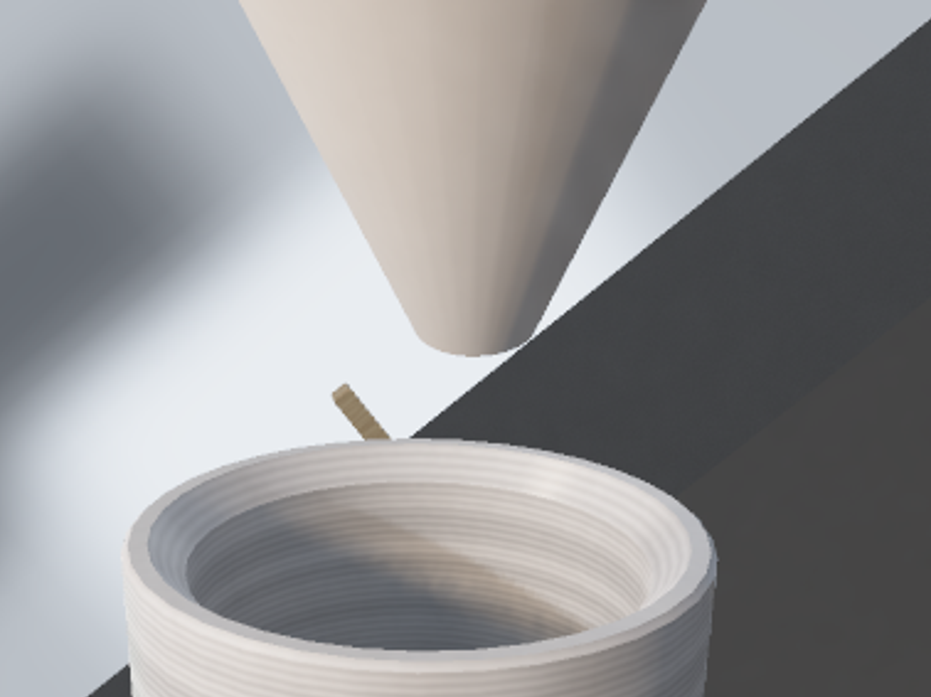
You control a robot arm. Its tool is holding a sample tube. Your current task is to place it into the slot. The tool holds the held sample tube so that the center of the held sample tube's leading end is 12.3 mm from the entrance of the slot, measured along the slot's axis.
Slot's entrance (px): [419, 529]
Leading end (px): [475, 324]
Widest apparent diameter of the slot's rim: 472 px
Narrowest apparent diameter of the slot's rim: 178 px
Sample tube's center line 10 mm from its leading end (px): [474, 147]
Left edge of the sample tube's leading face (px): [414, 325]
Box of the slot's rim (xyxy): [183, 453, 655, 632]
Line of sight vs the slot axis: 68°
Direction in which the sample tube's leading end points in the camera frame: [0.03, 0.76, 0.65]
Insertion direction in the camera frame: [-0.01, 0.91, 0.41]
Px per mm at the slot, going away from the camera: 6.5
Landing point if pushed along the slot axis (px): [469, 533]
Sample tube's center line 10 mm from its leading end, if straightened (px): [480, 132]
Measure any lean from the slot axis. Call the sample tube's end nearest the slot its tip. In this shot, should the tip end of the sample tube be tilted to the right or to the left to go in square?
It should be tilted to the left.
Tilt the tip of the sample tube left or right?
Left
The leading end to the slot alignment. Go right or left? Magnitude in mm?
3 mm left
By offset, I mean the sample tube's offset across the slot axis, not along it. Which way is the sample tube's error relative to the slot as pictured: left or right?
Right
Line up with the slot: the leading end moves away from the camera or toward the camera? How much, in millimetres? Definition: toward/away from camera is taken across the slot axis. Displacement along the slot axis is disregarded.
0 mm
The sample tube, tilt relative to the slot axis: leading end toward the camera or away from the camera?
Away
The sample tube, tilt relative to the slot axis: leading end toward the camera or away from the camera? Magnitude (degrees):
16° away
